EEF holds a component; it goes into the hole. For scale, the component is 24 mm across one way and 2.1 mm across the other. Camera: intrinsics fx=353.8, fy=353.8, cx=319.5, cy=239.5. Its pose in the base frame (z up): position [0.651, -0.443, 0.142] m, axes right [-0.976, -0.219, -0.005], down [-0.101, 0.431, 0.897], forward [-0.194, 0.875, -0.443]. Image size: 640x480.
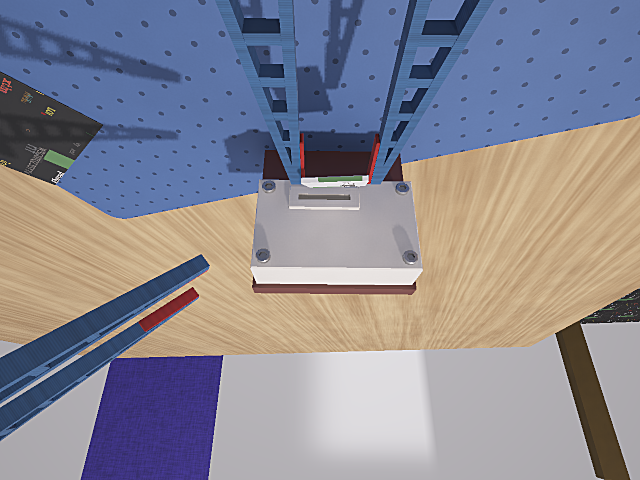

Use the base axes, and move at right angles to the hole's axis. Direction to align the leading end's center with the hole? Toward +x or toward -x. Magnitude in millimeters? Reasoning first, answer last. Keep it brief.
Move to the right ≈ -5.8 mm, along [-0.98, -0.20, 0.07]
Move further from the camera ≈ 2.9 mm, along [-0.07, -0.01, -1.00]
x: -5.8 × -0.98 + 2.9 × -0.07 = 5.5 mm
Answer: +x, 5.5 mm

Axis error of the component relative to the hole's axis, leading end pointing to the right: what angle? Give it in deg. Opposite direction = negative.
+3

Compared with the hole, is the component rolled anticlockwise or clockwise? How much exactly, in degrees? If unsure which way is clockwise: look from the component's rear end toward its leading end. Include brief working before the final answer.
Across its leading end, its midline runs from (311, 185) to (365, 183)
Matched to the hole, that would run from (311, 185) to (365, 184)
So it's rolled about 1° anticlockwise
Answer: anticlockwise, 1°

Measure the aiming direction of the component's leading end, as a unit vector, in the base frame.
[-0.27, 0.81, -0.53]

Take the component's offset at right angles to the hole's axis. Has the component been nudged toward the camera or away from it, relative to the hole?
Toward it

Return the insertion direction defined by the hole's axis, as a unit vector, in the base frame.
[-0.20, 0.98, 0.00]

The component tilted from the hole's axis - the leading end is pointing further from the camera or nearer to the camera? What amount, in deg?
further, 32°

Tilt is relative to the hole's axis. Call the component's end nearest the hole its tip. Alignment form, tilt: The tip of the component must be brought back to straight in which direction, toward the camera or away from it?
The tip must be brought back 32° toward the camera.

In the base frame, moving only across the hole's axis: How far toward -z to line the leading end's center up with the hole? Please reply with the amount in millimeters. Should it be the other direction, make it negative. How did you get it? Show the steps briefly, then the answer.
Move to the right ≈ -5.8 mm, along [-0.98, -0.20, 0.07]
Move further from the camera ≈ 2.9 mm, along [-0.07, -0.01, -1.00]
z: -5.8 × 0.07 + 2.9 × -1.0 = -3.3 mm
Answer: +3.3

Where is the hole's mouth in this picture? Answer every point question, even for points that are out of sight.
(324, 196)

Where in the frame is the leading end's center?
(337, 184)

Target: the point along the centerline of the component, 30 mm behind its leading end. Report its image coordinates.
(334, 179)

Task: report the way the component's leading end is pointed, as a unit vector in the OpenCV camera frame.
[0.09, -0.10, 0.99]

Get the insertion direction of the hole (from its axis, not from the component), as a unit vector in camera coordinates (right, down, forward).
[-0.02, 0.44, 0.90]

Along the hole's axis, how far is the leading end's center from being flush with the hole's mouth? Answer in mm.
14.9 mm

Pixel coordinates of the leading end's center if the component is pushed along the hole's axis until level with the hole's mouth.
(335, 202)
